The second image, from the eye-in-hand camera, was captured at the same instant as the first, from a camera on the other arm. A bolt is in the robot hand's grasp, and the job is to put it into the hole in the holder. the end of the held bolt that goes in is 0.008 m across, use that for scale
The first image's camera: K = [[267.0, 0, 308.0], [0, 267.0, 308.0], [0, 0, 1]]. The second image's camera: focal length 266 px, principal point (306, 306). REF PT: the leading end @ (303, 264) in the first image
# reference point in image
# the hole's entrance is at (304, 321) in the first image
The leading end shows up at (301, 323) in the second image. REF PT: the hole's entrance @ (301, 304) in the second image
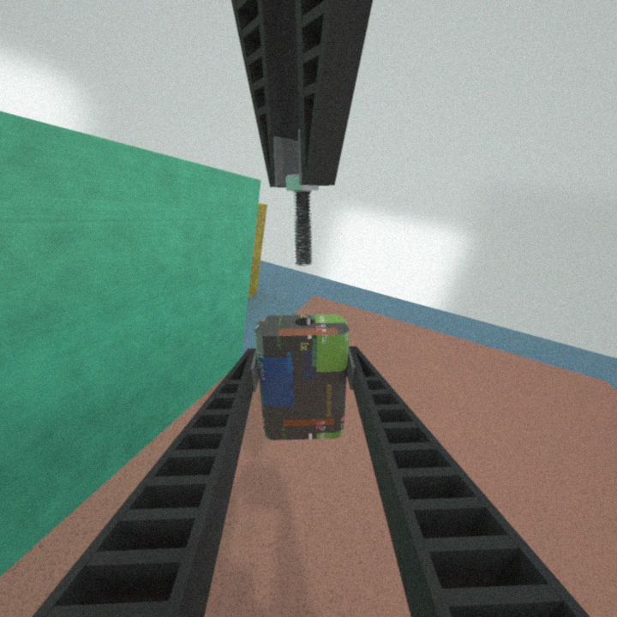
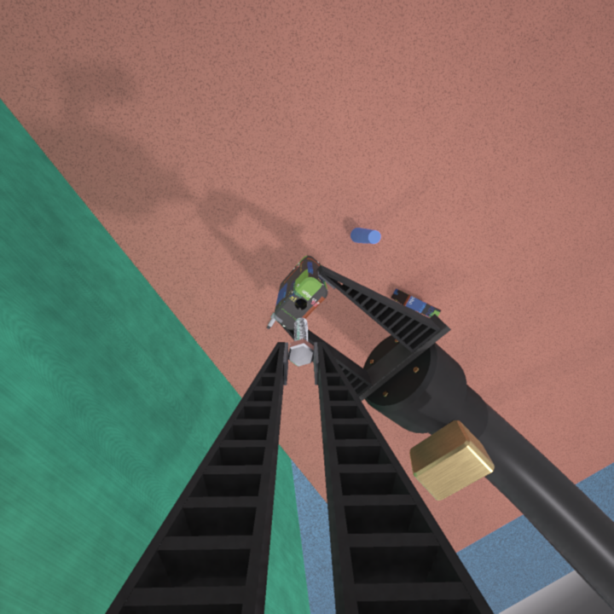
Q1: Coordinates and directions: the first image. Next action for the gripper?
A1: It's lined up and straight, so push it straight in.
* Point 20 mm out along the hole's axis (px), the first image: (303, 281)
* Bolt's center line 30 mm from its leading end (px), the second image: (301, 350)
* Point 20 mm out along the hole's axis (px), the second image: (300, 317)
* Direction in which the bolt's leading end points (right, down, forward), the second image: [-0.02, -0.42, 0.91]
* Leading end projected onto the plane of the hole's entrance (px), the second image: (301, 304)
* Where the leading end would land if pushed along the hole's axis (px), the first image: (304, 321)
